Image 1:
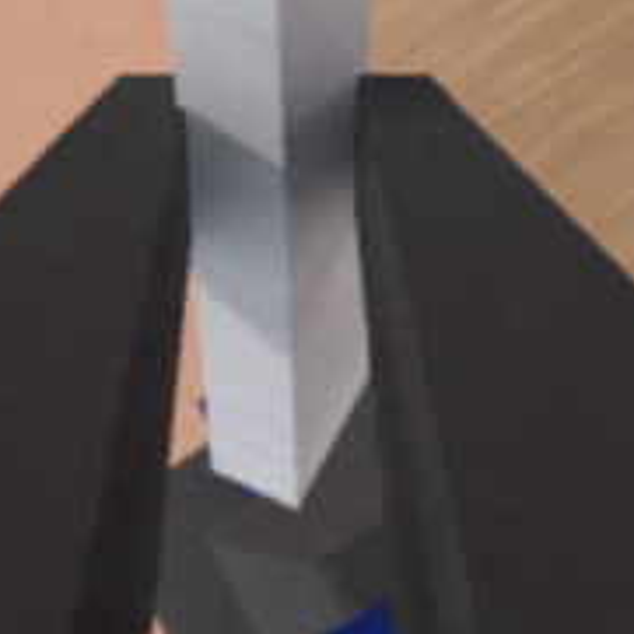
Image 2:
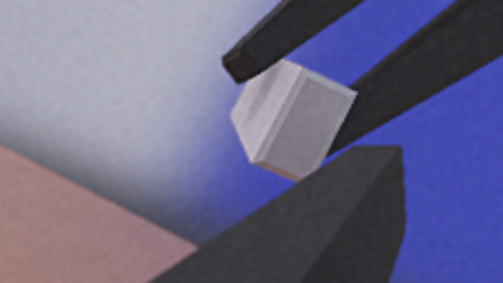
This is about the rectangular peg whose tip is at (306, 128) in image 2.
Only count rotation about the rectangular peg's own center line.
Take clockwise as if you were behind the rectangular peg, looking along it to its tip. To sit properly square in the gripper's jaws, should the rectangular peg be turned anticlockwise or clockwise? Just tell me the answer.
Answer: Anticlockwise

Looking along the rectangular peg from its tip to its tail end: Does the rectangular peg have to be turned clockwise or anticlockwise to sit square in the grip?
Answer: Clockwise

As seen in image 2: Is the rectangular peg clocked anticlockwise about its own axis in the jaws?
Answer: Yes

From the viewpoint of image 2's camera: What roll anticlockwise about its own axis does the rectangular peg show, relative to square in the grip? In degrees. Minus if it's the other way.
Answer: 28
